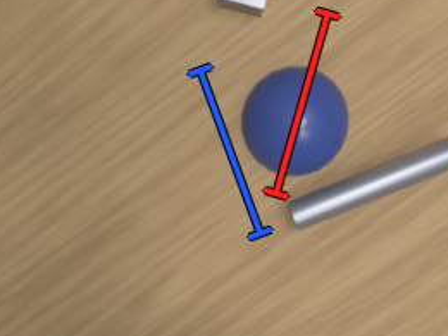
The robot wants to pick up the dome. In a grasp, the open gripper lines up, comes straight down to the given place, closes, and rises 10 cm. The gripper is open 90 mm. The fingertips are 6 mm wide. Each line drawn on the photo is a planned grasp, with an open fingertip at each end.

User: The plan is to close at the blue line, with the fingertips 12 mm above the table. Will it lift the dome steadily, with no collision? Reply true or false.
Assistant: false
